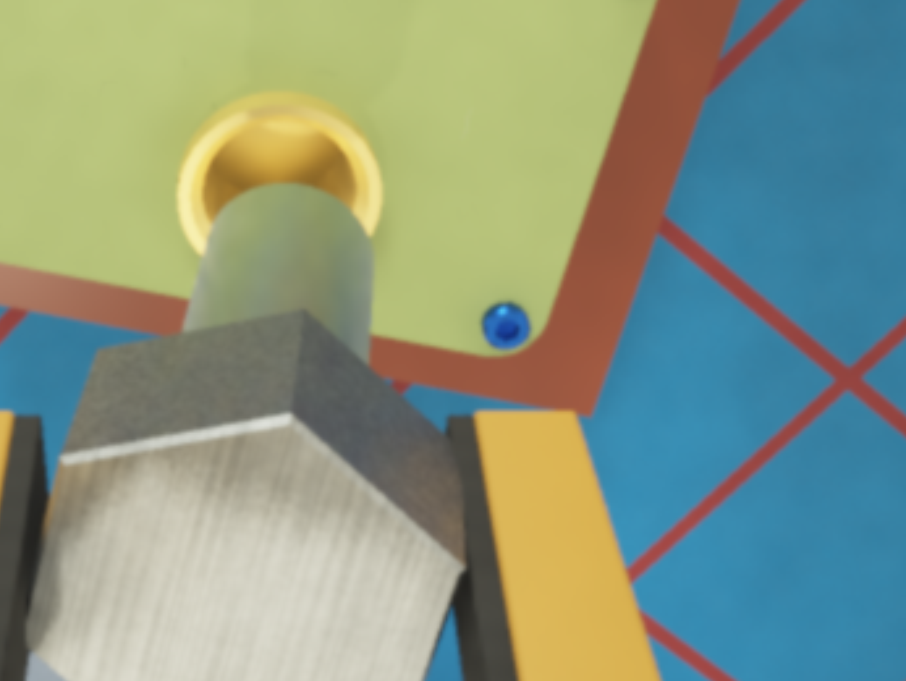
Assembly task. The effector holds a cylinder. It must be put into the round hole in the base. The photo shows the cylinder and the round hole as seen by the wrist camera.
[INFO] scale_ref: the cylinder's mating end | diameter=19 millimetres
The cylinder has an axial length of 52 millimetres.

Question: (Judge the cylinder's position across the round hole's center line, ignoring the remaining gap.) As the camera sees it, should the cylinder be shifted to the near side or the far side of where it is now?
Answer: the far side
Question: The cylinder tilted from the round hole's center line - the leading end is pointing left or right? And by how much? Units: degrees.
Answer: right, 8°
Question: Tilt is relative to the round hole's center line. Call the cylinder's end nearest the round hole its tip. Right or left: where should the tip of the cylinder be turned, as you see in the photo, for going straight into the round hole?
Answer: left
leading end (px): [289, 259]
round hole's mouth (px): [280, 197]
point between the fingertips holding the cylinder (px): [244, 456]
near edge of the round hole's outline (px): [272, 126]
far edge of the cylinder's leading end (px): [297, 332]
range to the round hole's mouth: 18.9 cm
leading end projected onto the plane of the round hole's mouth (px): [279, 170]
